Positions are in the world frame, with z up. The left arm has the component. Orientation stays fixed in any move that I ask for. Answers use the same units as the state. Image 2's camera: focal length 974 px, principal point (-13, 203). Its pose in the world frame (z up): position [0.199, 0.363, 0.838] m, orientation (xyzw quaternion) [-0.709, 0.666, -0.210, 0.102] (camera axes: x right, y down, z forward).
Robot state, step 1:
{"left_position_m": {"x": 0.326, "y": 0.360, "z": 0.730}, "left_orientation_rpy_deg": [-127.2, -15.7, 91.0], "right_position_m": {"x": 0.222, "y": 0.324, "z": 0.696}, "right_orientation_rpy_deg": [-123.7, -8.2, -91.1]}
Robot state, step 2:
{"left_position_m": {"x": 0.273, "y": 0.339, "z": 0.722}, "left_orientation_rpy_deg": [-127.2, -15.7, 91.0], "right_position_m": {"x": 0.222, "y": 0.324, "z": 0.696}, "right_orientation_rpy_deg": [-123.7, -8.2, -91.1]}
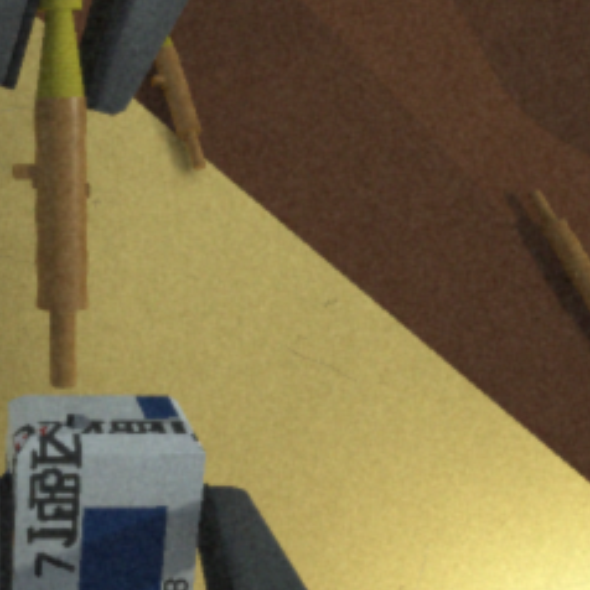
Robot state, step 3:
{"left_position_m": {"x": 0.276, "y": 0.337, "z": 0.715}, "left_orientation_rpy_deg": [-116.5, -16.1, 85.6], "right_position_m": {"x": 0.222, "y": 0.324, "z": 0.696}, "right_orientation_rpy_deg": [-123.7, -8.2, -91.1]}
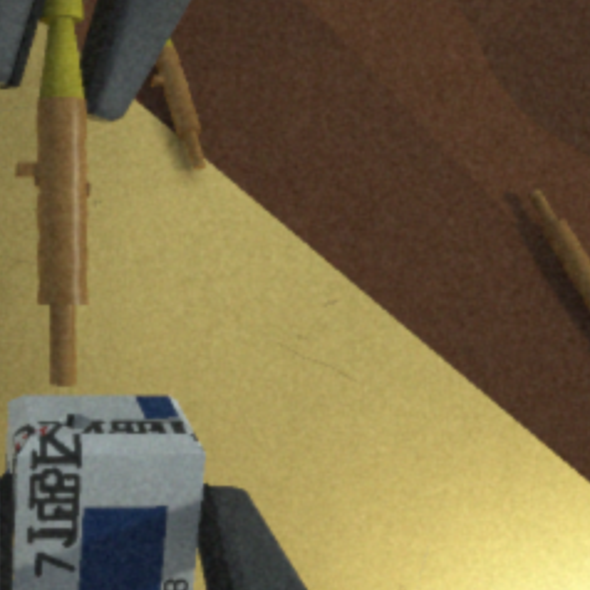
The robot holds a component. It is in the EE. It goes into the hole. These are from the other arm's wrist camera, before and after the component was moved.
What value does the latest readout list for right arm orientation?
[-123.7, -8.2, -91.1]
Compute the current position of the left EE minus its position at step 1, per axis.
{"x": -0.050, "y": -0.023, "z": -0.015}
